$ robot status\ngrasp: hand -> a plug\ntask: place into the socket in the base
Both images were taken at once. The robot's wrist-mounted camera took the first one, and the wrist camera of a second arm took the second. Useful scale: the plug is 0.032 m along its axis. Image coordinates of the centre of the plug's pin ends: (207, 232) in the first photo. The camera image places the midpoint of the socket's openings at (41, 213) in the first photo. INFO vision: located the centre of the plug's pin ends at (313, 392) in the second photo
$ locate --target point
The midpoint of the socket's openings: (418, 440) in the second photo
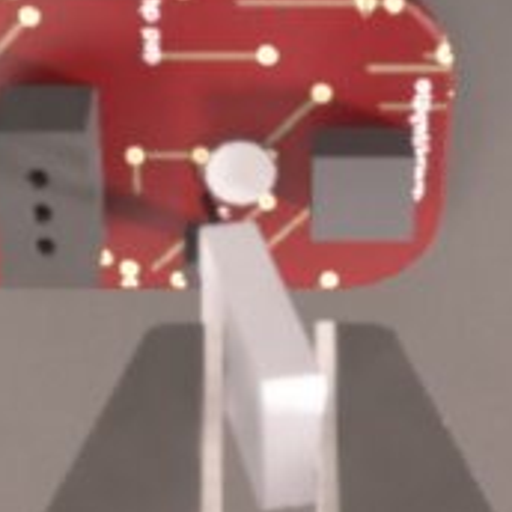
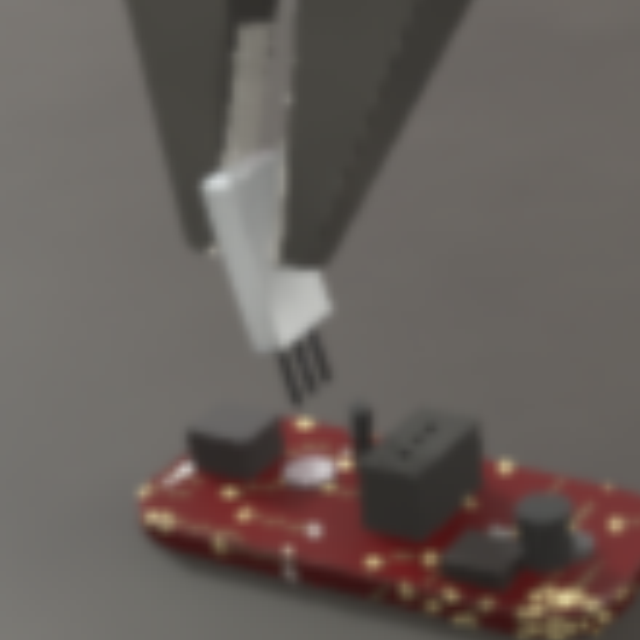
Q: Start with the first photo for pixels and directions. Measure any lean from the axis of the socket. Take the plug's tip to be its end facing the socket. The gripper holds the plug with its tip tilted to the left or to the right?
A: The tip is tilted to the left.

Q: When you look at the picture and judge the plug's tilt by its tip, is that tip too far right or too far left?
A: The tip is too far left.

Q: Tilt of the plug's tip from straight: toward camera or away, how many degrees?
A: Away, 3.2°

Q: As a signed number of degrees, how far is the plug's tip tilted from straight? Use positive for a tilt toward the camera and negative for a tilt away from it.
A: -3.2°

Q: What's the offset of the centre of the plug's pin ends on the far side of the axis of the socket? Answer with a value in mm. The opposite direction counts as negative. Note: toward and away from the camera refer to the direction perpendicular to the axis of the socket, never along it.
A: -3.4

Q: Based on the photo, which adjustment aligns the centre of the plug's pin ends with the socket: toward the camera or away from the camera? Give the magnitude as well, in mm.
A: Away, 3.4 mm
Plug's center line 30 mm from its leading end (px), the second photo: (245, 181)
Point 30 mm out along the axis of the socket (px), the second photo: (400, 229)
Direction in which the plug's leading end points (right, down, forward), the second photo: [0.24, 0.90, 0.37]
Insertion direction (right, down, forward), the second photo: [0.04, 0.89, 0.46]
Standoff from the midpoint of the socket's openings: 4.1 mm
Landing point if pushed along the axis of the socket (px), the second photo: (316, 420)
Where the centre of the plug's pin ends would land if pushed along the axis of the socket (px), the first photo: (209, 210)

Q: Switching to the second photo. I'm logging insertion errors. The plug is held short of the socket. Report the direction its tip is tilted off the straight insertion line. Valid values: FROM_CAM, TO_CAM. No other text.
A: TO_CAM

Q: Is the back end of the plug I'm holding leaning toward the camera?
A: No.
